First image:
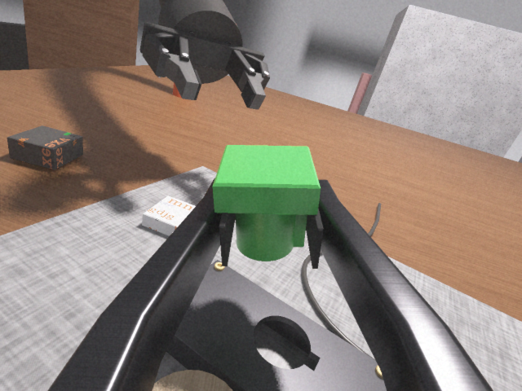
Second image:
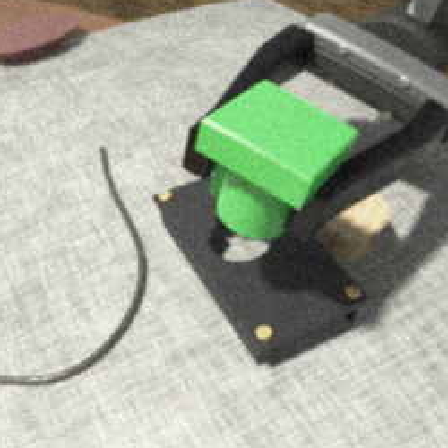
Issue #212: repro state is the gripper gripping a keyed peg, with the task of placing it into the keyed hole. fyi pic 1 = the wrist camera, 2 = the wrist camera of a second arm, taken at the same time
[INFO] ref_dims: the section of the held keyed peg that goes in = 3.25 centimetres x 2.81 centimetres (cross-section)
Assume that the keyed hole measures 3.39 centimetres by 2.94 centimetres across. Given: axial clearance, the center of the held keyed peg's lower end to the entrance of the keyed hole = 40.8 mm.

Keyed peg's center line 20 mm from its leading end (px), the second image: (267, 173)
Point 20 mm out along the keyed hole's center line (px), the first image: (294, 312)
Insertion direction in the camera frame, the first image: [-0.24, 0.86, 0.45]
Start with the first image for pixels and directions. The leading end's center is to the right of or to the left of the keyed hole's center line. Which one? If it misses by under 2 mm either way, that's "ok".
Left
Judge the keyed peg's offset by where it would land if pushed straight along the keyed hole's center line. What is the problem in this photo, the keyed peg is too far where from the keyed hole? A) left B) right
A
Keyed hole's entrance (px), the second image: (239, 238)
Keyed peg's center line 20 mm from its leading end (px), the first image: (265, 207)
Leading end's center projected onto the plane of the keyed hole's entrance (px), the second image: (252, 282)
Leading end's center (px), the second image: (253, 211)
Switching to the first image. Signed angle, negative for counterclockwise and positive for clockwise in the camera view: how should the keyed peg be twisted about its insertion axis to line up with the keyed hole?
30°
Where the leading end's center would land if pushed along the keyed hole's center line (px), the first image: (246, 300)
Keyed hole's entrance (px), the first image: (282, 340)
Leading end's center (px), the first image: (265, 241)
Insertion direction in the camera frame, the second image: [-0.01, 0.55, 0.84]
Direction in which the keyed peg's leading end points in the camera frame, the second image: [-0.25, 0.48, 0.84]
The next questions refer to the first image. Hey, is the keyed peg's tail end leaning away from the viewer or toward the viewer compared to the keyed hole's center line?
Toward
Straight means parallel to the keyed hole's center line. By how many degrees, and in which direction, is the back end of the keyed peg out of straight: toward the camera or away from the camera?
7°, toward the camera
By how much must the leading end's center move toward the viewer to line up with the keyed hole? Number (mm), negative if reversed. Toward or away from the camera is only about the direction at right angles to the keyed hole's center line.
14.8
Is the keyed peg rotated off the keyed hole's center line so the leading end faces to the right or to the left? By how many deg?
12° right
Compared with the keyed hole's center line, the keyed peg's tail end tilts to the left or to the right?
Left
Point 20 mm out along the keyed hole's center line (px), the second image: (239, 206)
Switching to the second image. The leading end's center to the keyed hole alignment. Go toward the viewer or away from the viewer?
Away
